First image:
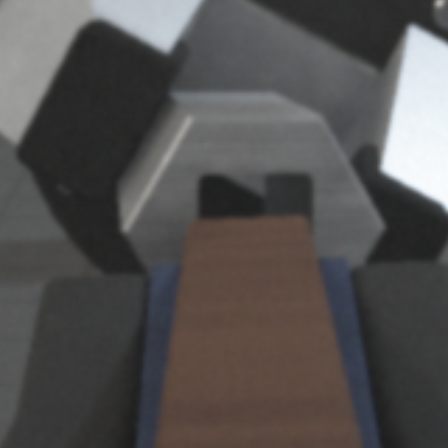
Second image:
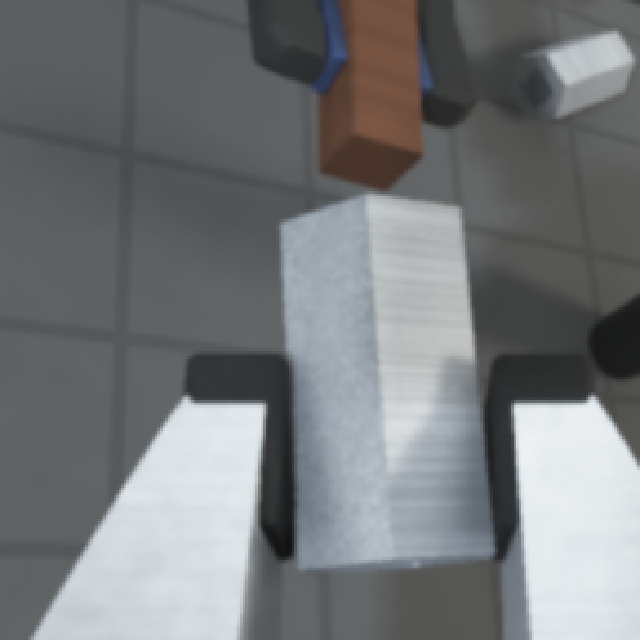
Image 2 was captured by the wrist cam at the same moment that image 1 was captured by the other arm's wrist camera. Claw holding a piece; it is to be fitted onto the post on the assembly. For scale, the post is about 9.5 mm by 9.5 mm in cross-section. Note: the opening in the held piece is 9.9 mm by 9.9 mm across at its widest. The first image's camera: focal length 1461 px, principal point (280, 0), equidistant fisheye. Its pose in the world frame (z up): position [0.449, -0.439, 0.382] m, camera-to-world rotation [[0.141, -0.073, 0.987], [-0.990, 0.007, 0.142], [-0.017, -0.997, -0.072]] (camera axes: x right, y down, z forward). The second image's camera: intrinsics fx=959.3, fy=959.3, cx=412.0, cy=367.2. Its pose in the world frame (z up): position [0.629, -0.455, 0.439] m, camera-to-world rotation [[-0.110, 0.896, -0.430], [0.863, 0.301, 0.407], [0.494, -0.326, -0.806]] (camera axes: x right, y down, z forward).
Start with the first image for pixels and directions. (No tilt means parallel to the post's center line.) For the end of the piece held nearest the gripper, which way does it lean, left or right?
left
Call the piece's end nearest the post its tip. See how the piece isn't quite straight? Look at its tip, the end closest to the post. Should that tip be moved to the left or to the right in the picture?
Left
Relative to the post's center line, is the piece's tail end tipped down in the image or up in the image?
down
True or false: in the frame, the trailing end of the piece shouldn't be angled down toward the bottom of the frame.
True
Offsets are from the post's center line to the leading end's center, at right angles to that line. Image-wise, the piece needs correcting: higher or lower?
Lower
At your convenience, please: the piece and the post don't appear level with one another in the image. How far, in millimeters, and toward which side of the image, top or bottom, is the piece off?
Toward the top, 1 mm
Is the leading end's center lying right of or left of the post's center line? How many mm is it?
right, 1 mm
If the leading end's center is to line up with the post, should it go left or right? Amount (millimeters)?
left, 1 mm
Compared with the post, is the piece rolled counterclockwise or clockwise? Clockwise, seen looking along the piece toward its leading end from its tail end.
counterclockwise
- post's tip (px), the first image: (250, 277)
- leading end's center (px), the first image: (255, 230)
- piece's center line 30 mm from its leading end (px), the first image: (225, 188)
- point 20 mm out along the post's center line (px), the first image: (247, 223)
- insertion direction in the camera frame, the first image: [0.03, 0.06, -1.00]
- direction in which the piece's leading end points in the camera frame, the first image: [0.12, -0.01, -0.99]
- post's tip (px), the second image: (370, 164)
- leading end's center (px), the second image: (373, 233)
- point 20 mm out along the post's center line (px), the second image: (373, 318)
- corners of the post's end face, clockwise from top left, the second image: (353, 133), (425, 154), (385, 191), (317, 173)
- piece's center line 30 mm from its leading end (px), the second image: (394, 496)
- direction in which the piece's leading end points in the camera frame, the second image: [-0.08, -0.97, 0.25]
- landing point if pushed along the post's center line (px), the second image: (371, 156)
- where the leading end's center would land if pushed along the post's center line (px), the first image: (257, 258)
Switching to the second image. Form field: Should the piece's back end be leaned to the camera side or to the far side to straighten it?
The back end should be leaned 6° to the camera side.
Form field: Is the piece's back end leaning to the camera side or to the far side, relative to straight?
The back end leans 6° to the far side.
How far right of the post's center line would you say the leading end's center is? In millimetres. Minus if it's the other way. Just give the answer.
0
